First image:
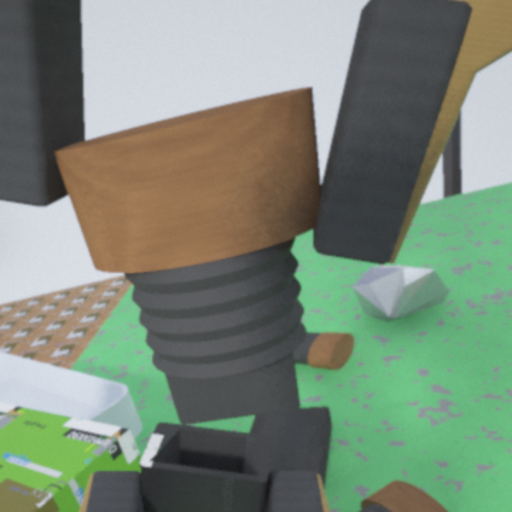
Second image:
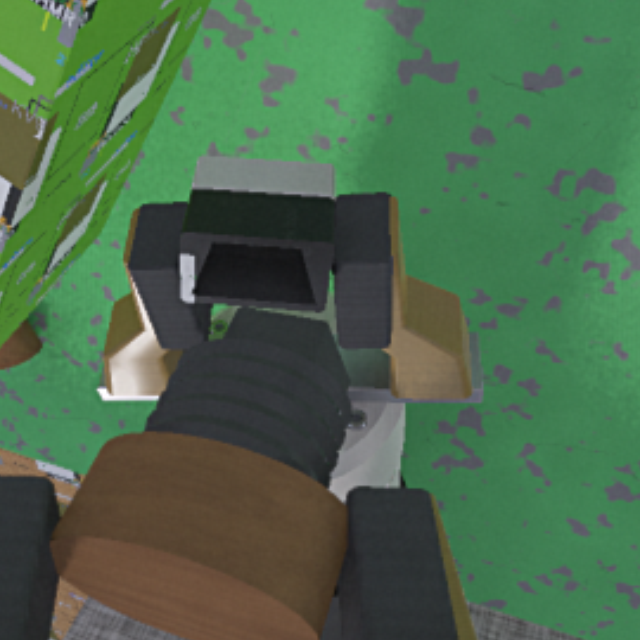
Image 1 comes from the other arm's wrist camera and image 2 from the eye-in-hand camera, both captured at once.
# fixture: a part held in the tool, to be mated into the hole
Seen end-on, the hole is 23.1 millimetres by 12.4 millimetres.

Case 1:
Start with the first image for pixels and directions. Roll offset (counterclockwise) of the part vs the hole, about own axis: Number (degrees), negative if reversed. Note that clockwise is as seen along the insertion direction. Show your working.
Across its tip, its midline runs from [188, 407] to [293, 392]
Matched to the hole, that would run from [189, 404] to [293, 395]
So it's rolled about 6° counterclockwise
=> 6
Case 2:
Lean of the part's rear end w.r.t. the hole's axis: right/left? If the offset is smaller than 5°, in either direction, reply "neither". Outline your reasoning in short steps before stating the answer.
Tip at [240, 400]
30 mm back along its center line: [207, 249]
If it were straight, that would be at [252, 245]
The difference has a component of 45.4 px left
At about 6.14 px/mm, that's 45.4 / 6.14 = 7.4 mm
Its rear end leans asin(7.4 / 30) = 14° that way, so its tip points right
=> left
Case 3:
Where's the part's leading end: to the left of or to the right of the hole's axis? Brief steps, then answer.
Tip at [240, 400], hole at [208, 449]
Gap along the axis ≈ 14.7 mm
Pushed straight in, it lands at [235, 457]
Its miss has a component of 27.5 px right
Scale that way ≈ 4.67 px/mm
Offset = 27.5 / 4.67 = 5.9 mm
=> right
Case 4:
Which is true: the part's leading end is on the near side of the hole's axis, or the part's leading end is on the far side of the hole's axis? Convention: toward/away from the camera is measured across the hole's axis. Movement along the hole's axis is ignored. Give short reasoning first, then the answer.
The first image: tip at [240, 400], hole at [208, 449]
The second image: tip at [284, 339], hole at [254, 273]
Let g be the gap along the axis, d the offset away from the first image's camera, and s the offset to the right in the first image
s ≈ 5.9 mm
In the first image it looks 9.9 mm out along the axis: 0.78 g + 0.63 d - 0.02 s = 9.9
In the second image it looks 10.2 mm out along the axis: 0.63 g - 0.77 d - 0.11 s = 10.2
Solving: g = 14.6 mm, d = -2.2 mm
=> near side
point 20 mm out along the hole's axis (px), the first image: [211, 369]
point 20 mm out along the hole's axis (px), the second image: [246, 352]
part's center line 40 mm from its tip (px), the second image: [198, 540]
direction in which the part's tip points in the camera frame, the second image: [0.36, -0.69, 0.63]
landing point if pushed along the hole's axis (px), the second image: [288, 282]
